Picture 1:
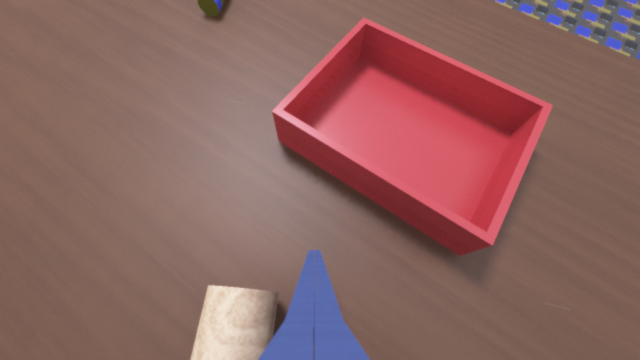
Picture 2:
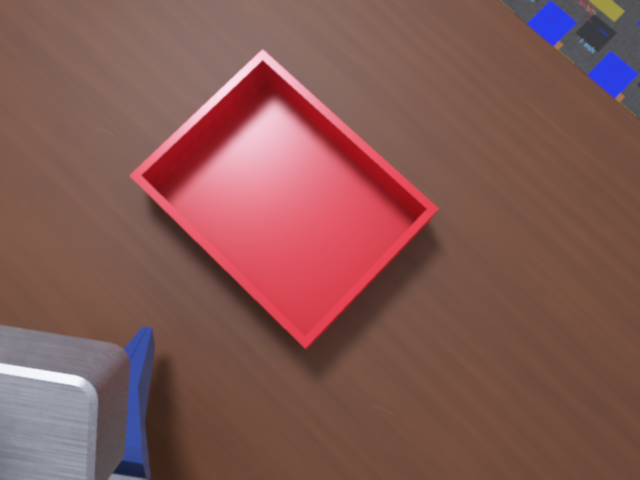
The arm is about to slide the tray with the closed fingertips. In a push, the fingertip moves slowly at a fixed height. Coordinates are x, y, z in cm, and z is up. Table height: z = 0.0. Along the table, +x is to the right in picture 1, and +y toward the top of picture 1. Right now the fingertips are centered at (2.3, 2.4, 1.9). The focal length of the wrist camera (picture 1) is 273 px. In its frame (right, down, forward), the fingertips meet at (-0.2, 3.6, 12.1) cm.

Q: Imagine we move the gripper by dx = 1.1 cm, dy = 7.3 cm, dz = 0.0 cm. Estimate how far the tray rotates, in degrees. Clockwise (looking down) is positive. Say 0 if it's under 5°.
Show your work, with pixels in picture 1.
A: The push goes from (314, 260) to (335, 124).
In picture 1, it goes mostly up.
The center of mass is at (404, 129). Projected to the push's height, it's at (409, 119).
The push's line passes left of the center of mass.
Pushing up, left of the center of mass, turns it clockwise.
Answer: 16

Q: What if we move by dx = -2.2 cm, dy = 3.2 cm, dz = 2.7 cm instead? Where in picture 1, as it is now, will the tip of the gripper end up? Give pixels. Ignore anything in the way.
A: (259, 169)
